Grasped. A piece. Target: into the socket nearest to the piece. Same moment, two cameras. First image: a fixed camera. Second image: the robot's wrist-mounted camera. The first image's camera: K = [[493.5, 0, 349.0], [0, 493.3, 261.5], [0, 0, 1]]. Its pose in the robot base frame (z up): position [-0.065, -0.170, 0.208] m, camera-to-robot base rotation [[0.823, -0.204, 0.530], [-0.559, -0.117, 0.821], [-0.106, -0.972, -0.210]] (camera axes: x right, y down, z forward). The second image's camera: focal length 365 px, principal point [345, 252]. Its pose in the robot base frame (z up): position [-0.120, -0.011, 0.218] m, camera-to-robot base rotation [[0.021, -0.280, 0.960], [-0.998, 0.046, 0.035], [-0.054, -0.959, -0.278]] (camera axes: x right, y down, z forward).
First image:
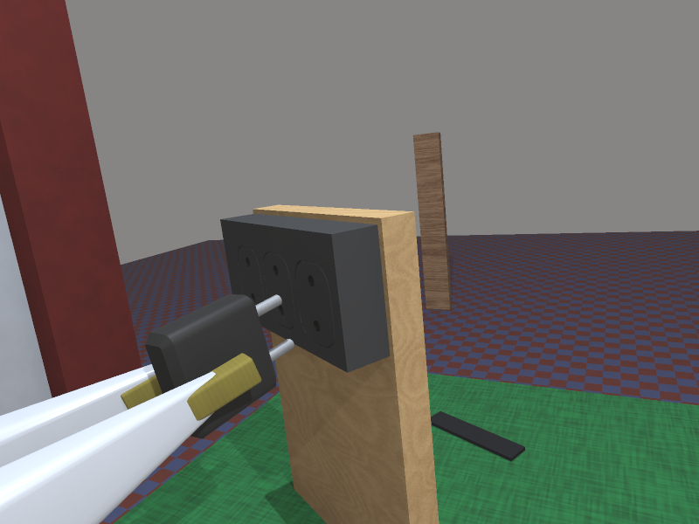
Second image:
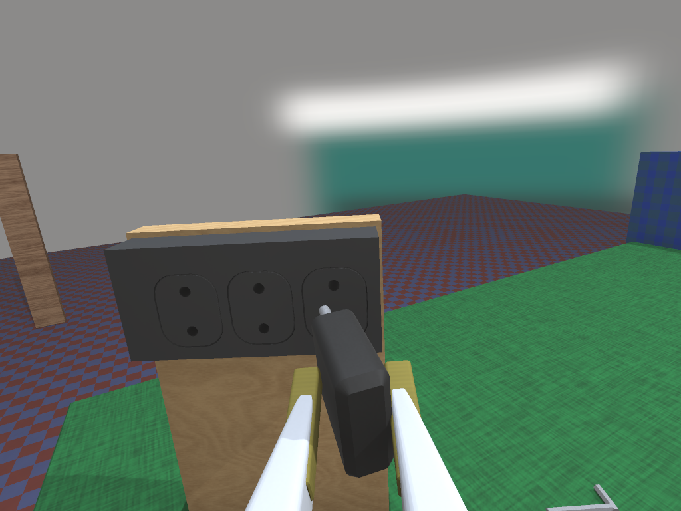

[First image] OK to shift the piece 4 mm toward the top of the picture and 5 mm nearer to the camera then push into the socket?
Not yet. Tilt the piece's back end 11.3° toward the top of the picture and 13.9° further from the camera, pivoting on its tip. Roll it 3.1° clockwise, as seen from its back end. Then make that move, and push it straight in.
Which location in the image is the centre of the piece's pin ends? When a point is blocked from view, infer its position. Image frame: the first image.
[285, 321]
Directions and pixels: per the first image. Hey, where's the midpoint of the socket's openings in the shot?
[313, 303]
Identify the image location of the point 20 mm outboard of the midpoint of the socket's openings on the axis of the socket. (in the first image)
[268, 316]
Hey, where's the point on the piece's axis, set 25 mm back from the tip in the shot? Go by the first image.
[236, 350]
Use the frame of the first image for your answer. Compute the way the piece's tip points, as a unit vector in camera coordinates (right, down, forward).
[0.61, -0.33, 0.72]
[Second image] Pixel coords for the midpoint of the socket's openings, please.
[335, 305]
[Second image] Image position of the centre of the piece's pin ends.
[326, 329]
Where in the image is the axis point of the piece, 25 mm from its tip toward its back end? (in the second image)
[342, 369]
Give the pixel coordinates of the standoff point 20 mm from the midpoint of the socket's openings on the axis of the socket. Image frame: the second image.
[332, 327]
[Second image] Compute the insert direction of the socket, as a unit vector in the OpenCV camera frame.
[0.02, -0.28, 0.96]
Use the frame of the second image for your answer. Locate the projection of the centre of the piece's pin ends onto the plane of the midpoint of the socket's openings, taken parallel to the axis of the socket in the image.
[328, 316]
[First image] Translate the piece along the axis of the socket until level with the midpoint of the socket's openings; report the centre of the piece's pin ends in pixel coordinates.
[311, 313]
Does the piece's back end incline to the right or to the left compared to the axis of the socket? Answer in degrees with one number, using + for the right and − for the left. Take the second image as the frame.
+17.6
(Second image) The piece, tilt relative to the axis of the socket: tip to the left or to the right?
Left
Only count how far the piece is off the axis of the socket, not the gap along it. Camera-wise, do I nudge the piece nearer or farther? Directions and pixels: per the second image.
nearer
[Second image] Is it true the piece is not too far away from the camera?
No
